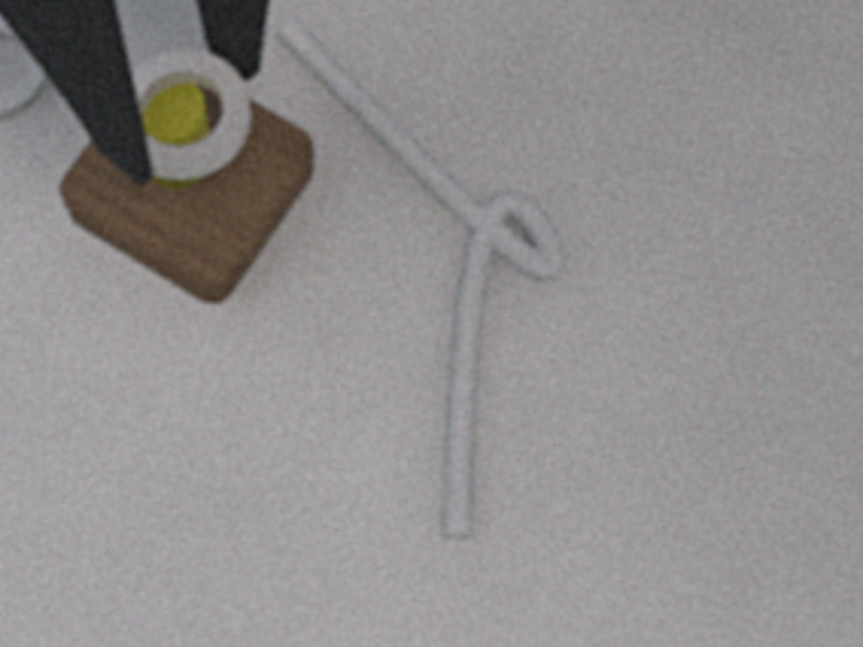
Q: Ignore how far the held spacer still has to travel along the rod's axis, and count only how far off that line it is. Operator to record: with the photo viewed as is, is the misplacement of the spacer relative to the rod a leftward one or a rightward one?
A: Rightward
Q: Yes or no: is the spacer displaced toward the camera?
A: Yes
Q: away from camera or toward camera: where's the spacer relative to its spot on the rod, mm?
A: toward camera, 4.5 mm
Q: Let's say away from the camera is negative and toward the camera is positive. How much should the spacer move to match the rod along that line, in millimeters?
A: -4.5 mm
